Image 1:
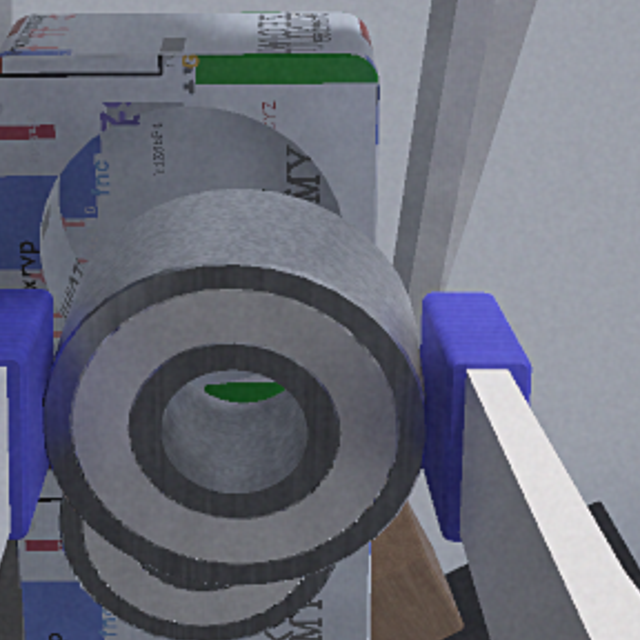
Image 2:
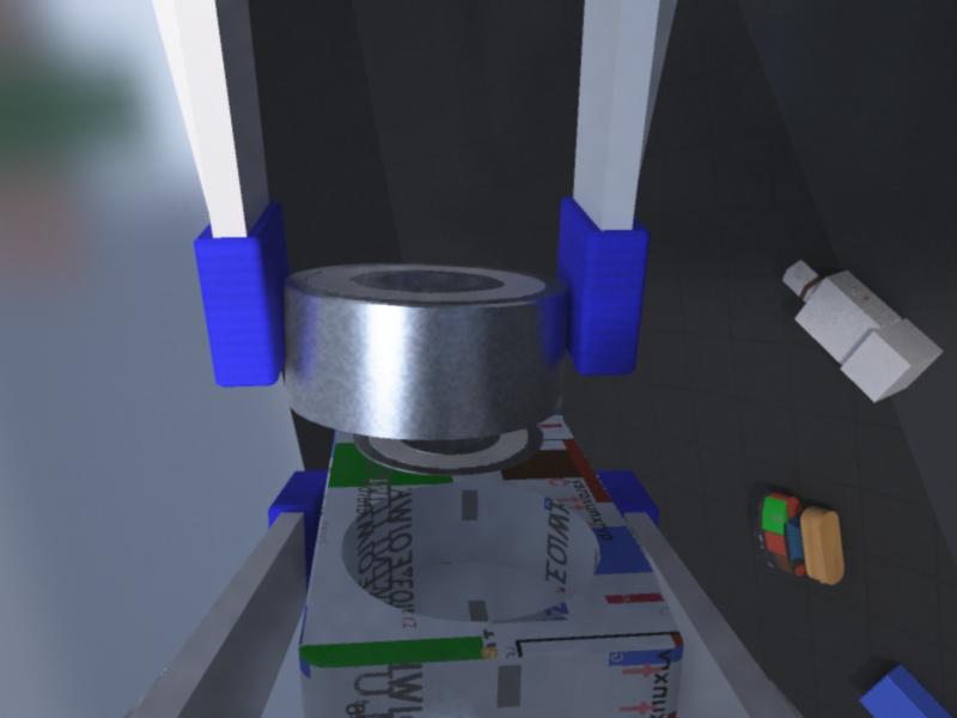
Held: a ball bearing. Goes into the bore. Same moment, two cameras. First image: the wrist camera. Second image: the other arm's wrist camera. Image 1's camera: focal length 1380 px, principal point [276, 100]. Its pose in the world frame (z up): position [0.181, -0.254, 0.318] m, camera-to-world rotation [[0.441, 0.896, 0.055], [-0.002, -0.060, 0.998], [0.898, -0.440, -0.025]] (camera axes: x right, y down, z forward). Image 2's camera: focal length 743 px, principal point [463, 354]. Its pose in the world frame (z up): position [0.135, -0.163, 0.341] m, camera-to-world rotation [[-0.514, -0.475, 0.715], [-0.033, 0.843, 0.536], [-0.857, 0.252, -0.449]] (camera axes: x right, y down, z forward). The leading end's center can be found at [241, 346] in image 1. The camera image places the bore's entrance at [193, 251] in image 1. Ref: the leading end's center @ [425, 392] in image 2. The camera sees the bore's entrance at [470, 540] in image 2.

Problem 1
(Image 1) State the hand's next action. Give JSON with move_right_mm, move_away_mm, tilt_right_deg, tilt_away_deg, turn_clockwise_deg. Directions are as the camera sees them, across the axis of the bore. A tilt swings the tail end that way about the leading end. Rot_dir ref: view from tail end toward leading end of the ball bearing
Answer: {"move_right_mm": -7.0, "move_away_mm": 0.3, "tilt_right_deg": 1, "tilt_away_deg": -3, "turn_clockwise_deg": 0}
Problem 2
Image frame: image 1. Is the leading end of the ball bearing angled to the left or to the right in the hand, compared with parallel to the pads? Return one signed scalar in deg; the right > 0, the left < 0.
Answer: 2.6
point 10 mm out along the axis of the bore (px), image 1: [188, 285]
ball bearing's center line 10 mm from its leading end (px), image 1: [237, 397]
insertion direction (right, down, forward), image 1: [0.00, -0.33, 0.95]
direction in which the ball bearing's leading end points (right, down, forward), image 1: [0.03, -0.37, 0.93]
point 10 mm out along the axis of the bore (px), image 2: [471, 482]
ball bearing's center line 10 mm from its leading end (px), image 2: [426, 325]
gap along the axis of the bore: 24.6 mm
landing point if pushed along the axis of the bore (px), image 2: [425, 541]
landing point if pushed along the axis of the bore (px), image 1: [246, 253]
